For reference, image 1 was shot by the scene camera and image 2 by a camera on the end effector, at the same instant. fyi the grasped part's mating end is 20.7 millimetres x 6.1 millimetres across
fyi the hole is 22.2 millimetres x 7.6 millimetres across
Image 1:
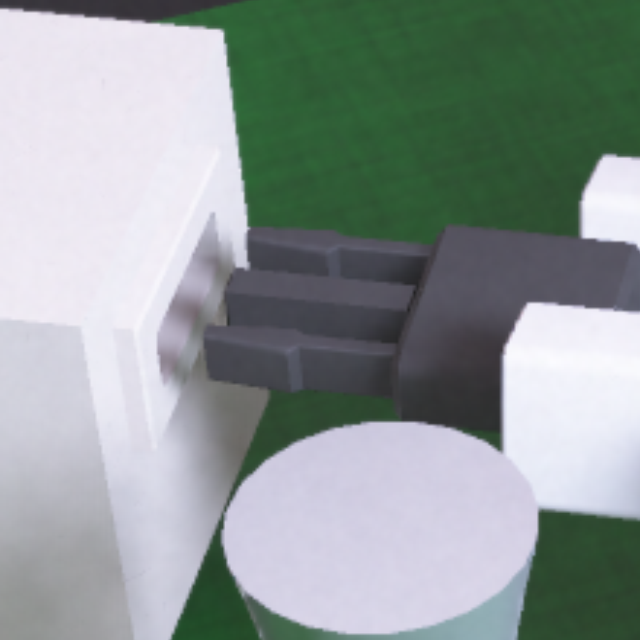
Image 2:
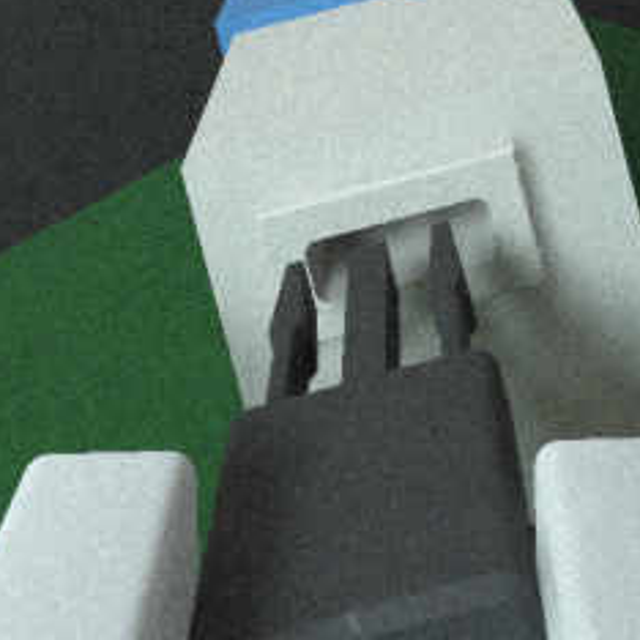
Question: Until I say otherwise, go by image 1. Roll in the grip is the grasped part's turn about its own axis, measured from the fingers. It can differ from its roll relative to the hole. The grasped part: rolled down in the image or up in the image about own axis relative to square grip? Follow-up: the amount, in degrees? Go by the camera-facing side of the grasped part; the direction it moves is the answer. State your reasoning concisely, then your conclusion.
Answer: Across its leading end, its midline runs from [226, 279] to [232, 324]
Square in the fingers, that would run from [228, 275] to [230, 328]
So it's rolled about 13° down in the image
Final answer: 13° down

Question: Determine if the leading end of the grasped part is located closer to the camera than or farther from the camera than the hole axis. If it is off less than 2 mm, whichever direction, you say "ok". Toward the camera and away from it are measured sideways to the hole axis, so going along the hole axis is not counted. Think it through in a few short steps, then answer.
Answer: Image 1: leading end at [229, 302], hole at [189, 297]
Image 2: leading end at [374, 268], hole at [402, 250]
Let g be the gap along the axis, d the offset away from image 1's camera, and s the offset downward in image 1
s ≈ 0.0 mm
In image 1 it looks 4.2 mm out along the axis: 0.96 g + 0.28 d = 4.2
In image 2 it looks -3.2 mm across the axis (right is positive): 0.89 d - 0.45 s = -3.2
Solving: g = 5.4 mm, d = -3.6 mm
Final answer: closer

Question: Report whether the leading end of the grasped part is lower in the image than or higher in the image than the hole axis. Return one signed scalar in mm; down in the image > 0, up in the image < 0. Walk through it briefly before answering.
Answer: Leading end at [229, 302], hole at [189, 297]
Gap along the axis ≈ 5.4 mm
Pushed straight in, it lands at [179, 296]
Its miss has a component of 0.0 px up in the image
Scale that way ≈ 9.51 px/mm
Offset = 0.0 / 9.51 = 0.0 mm
Final answer: 0.0
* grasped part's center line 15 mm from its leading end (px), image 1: [370, 316]
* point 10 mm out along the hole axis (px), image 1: [281, 307]
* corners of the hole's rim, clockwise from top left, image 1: [214, 206], [221, 261], [163, 392], [154, 336]
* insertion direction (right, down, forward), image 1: [-0.99, -0.11, 0.09]
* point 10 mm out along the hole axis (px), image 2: [403, 311]
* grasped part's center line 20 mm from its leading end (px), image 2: [371, 418]
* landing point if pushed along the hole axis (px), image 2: [374, 237]

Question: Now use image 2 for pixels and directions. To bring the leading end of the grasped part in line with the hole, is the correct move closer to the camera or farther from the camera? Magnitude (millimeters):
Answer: 1.5 mm farther
